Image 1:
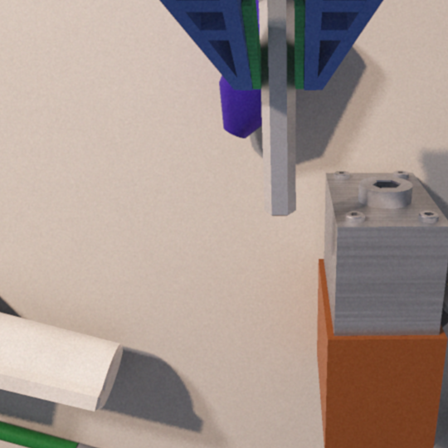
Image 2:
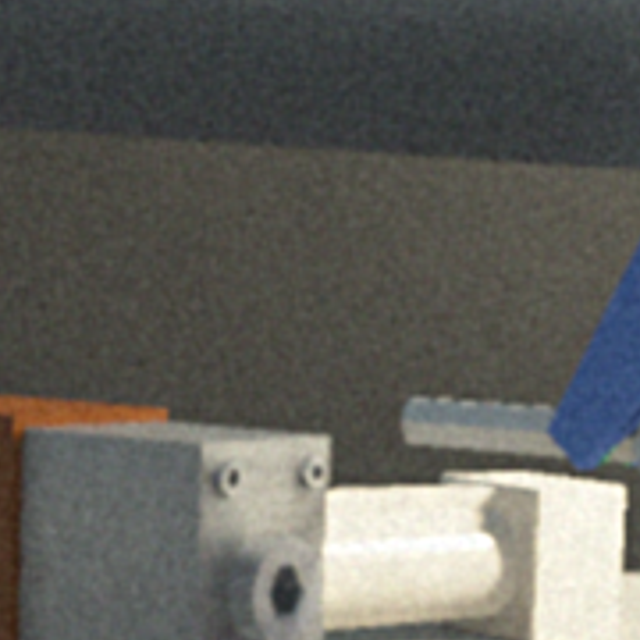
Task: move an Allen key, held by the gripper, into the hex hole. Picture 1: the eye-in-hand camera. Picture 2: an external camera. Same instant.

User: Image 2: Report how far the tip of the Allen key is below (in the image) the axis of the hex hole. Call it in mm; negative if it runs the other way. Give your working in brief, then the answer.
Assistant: Tip at [412, 420], hex hole at [287, 591]
Gap along the axis ≈ 0.2 mm
Pushed straight in, it lands at [411, 420]
Its miss has a component of 181.9 px toward the top of the picture
Scale that way ≈ 6.15 px/mm
Offset = 181.9 / 6.15 = 29.6 mm
Final answer: -29.6
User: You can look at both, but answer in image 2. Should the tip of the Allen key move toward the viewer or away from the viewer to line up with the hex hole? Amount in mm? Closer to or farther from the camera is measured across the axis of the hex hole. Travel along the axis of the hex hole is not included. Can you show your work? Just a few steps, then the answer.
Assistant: Image 2: tip at [412, 420], hex hole at [287, 591]
Image 1: tip at [280, 212], hex hole at [385, 183]
Let g be the gap along the axis, d the offset away from image 2's camera, and s the offset downward in image 2
s ≈ -29.6 mm
In image 2 it looks 16.8 mm out along the axis: 0.81 g + 0.59 d + 0.03 s = 16.8
In image 1 it looks -27.9 mm across the axis (right is positive): -1.0 d - 0.06 s = -27.9
Solving: g = 0.2 mm, d = 29.7 mm
Final answer: toward, 29.7 mm
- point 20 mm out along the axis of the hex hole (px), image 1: [390, 120]
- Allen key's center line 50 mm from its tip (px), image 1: [277, 12]
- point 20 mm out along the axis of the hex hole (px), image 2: [393, 604]
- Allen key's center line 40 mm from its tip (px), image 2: [621, 437]
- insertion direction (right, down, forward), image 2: [-0.87, -0.08, 0.49]
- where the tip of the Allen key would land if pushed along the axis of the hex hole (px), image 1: [280, 212]
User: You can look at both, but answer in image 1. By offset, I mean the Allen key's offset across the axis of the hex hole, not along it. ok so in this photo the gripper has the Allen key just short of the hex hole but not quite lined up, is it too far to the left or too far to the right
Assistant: too far to the left
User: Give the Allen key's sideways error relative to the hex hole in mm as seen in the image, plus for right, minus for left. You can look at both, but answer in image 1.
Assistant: -30.6 mm
